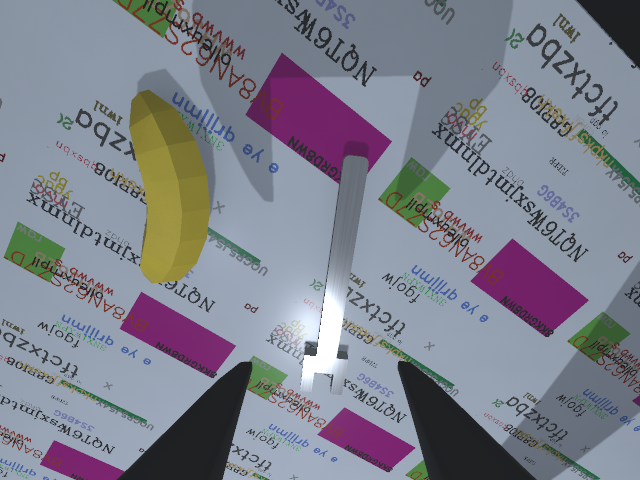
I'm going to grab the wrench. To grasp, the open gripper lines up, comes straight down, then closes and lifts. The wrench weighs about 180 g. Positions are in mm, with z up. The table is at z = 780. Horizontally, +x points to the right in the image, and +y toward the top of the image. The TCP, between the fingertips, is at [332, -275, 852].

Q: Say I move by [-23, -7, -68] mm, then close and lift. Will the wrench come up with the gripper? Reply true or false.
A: false

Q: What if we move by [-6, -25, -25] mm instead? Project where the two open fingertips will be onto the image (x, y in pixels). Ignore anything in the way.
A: [254, 369] and [371, 369]
